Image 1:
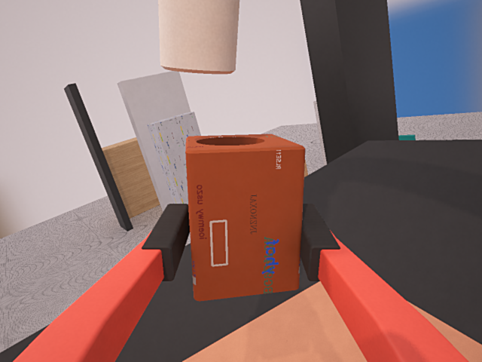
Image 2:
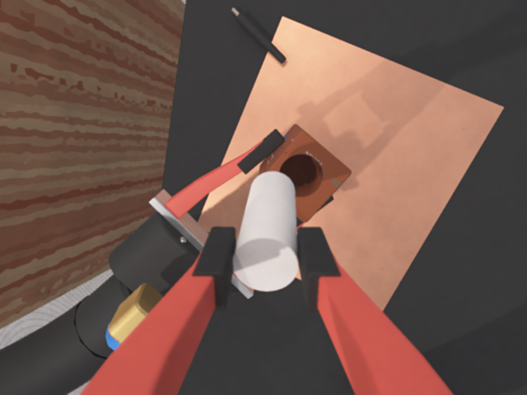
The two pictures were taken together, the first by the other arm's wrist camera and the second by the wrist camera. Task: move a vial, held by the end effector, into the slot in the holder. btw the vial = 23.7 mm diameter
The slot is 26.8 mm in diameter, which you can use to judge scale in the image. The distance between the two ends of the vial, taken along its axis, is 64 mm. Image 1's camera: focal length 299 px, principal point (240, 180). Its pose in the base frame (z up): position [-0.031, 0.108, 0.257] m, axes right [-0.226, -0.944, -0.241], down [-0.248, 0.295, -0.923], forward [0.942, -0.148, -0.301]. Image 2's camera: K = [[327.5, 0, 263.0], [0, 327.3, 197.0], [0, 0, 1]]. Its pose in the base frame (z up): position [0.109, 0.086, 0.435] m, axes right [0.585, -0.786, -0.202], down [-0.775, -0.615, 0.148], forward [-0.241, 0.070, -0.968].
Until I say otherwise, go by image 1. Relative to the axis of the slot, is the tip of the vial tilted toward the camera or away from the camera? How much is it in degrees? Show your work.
Tip at (198, 70)
10 mm back along its center line: (199, 36)
If it were straight, that would be at (197, 36)
The difference has a component of 1.1 px toward the camera
At about 0.7 px/mm, that's 1.1 / 0.7 = 1.6 mm
Its rear end leans asin(1.6 / 10) = 9° that way, so its tip points away from the camera
=> 9 deg away
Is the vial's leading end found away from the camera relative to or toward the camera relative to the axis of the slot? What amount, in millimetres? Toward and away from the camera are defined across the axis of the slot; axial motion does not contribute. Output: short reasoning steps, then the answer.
Image 1: tip at (198, 70), slot at (230, 140)
Image 2: tip at (272, 191), slot at (300, 176)
Let g be the gap along the axis, d the offset away from image 1's camera, and s the offset to the right in image 1
s ≈ -10.5 mm
In image 1 it looks 22.4 mm out along the axis: 0.99 g + 0.13 d + 0.01 s = 22.4
In image 2 it looks -16.8 mm across the axis (right is positive): 0.93 d + 0.36 s = -16.8
Solving: g = 24.6 mm, d = -14.0 mm
=> 14.0 mm toward
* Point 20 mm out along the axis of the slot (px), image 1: (229, 87)
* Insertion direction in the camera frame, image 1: [0.01, 0.97, 0.26]
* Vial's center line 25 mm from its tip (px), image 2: (270, 213)
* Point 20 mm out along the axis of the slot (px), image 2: (304, 184)
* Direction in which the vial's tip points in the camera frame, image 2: [0.07, -0.44, 0.90]
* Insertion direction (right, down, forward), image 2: [0.01, -0.29, 0.96]
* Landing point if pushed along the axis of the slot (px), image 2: (272, 180)
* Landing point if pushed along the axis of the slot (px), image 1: (201, 146)
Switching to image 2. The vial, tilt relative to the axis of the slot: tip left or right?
Right
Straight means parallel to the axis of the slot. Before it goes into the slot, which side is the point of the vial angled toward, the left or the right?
It's angled toward the right.
